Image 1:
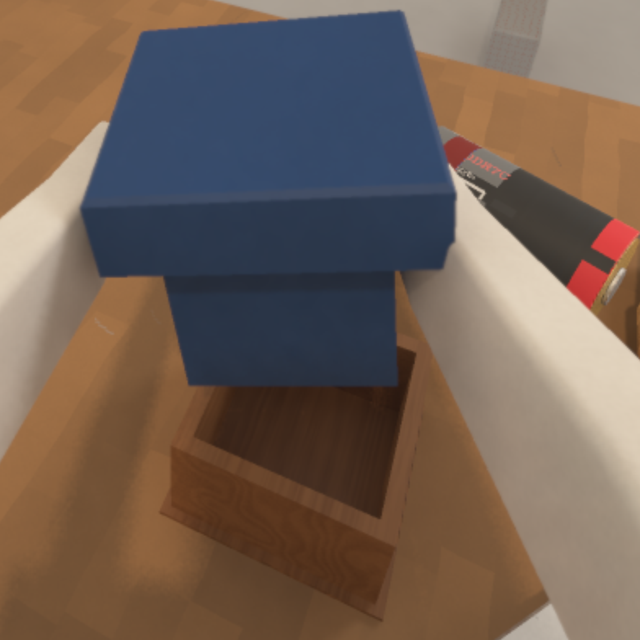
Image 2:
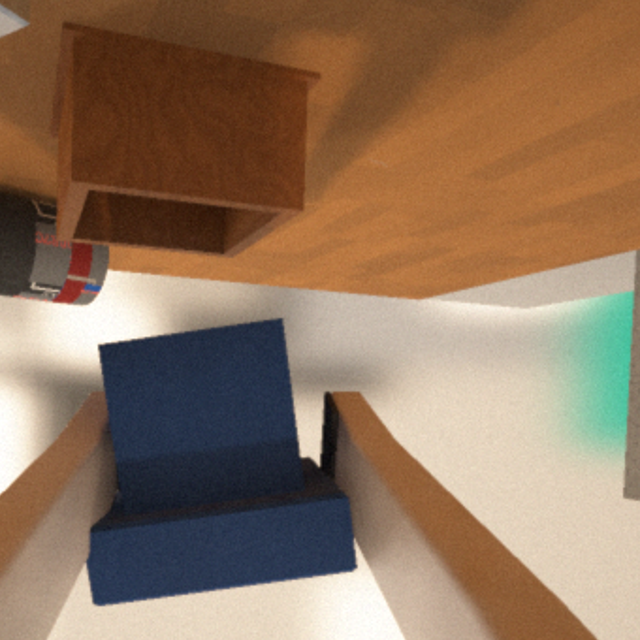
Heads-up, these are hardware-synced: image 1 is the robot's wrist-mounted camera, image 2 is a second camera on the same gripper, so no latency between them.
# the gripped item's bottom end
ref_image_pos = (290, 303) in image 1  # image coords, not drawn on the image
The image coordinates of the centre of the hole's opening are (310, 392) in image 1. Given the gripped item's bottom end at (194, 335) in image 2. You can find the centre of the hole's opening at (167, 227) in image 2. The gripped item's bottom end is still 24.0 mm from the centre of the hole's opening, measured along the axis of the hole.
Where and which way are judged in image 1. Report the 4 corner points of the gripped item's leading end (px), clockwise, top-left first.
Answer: (207, 239), (375, 234), (397, 386), (188, 386)
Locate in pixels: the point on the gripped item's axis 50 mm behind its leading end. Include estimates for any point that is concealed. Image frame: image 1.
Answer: (266, 107)
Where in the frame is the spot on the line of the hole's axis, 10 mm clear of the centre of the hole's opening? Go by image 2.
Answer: (166, 271)
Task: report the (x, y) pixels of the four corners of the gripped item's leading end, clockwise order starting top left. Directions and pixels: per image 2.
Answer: (97, 344), (282, 317), (269, 328), (125, 349)
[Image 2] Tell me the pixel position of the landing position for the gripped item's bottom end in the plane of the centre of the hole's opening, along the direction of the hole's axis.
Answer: (196, 233)
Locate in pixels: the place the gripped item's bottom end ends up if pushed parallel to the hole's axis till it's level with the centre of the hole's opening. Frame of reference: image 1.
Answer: (281, 371)
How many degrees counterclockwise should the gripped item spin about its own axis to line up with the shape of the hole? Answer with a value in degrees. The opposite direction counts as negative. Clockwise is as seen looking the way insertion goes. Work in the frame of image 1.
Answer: -17.8
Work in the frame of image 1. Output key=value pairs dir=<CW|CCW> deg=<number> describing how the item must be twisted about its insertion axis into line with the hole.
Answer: dir=CW deg=17.8
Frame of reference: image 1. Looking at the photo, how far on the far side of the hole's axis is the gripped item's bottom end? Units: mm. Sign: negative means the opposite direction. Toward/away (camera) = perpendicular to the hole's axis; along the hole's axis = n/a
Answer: +3.5
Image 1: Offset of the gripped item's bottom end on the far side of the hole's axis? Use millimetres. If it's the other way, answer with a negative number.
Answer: +3.5
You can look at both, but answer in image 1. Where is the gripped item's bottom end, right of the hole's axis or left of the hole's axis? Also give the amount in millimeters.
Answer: Left, 7.0 mm
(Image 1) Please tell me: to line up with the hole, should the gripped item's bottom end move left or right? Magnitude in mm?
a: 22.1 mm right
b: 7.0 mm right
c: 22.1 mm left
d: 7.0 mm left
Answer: b
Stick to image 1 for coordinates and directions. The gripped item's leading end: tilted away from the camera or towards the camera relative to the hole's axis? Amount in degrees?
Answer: Towards, 2.1 degrees
